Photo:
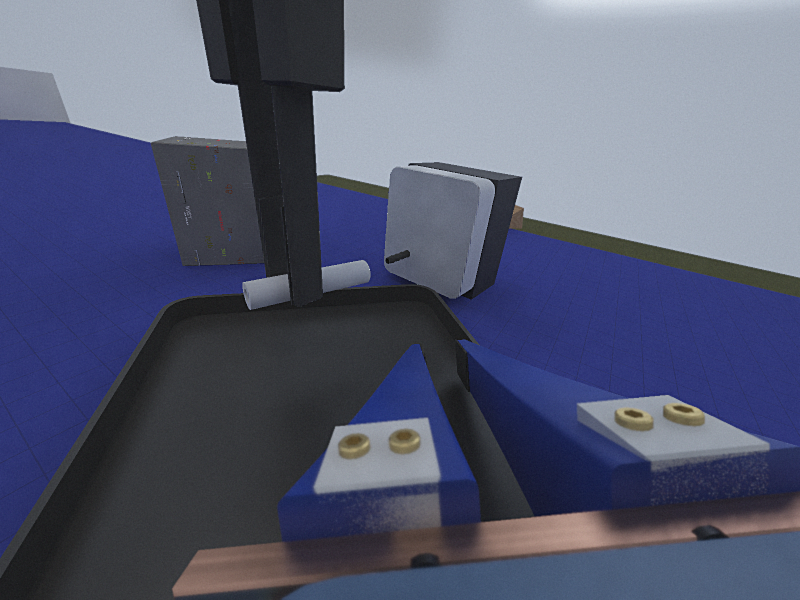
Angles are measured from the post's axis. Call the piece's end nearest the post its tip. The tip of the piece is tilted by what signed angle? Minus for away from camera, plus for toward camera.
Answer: +11.5°
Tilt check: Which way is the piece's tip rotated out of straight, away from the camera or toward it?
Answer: The tip is rotated 11.5° toward the camera.
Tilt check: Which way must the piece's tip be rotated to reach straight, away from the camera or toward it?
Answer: The tip must be rotated 11.5° away from the camera.
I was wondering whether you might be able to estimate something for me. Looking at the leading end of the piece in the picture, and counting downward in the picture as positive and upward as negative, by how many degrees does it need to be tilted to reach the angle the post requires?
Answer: -7.3°
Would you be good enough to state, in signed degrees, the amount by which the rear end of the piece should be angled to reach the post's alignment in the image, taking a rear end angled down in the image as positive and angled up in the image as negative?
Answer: +7.3°
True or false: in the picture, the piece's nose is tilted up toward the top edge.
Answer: False
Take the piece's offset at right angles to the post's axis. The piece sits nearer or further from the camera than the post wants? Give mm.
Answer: Nearer, 32.0 mm.
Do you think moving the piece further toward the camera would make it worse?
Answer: Yes
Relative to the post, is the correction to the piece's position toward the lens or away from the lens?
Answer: Away from the lens
